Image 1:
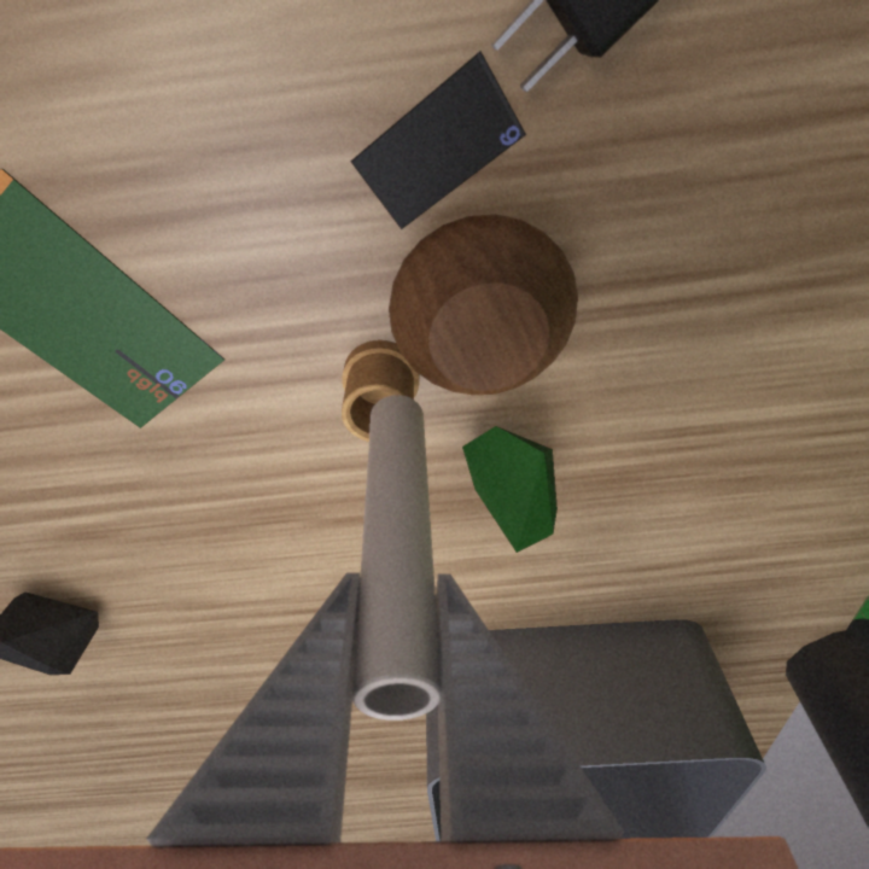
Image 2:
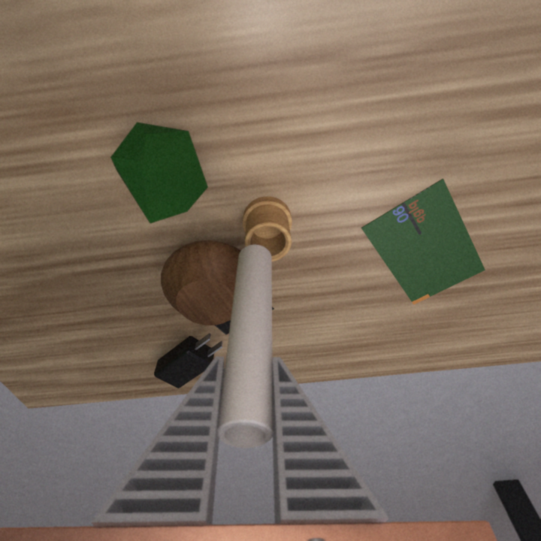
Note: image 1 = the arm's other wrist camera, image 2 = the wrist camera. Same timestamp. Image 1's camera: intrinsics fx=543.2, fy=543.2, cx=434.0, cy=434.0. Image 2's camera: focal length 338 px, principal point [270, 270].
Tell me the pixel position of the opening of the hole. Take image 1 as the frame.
[377, 415]

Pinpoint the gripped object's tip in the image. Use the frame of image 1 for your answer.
[397, 417]

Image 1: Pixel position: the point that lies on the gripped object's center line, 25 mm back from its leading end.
[397, 465]

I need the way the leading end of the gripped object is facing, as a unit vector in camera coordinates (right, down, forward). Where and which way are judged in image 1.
[-0.05, -0.61, 0.79]

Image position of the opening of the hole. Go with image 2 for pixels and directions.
[268, 243]

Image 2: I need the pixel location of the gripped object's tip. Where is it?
[255, 258]

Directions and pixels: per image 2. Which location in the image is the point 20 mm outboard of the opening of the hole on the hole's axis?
[269, 264]

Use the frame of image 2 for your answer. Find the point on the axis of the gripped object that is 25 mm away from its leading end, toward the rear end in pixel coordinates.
[253, 288]

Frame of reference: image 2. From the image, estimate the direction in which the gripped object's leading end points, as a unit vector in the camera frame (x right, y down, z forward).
[0.00, -0.62, 0.79]

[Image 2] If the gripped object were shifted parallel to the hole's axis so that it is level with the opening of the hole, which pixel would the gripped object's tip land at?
[255, 250]

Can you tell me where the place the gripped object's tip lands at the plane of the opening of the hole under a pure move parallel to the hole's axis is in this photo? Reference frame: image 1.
[397, 404]

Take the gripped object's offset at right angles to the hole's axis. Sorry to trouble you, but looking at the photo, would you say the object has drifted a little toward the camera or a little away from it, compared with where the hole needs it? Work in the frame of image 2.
away

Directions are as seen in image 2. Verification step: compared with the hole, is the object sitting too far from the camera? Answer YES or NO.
YES

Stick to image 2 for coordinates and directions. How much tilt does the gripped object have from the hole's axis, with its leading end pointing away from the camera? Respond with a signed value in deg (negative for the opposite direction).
-1

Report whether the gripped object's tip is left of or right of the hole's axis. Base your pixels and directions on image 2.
Left

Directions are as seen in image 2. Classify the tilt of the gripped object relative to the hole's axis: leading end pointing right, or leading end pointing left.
Right

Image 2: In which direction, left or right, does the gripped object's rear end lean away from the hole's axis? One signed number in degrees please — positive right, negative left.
-2
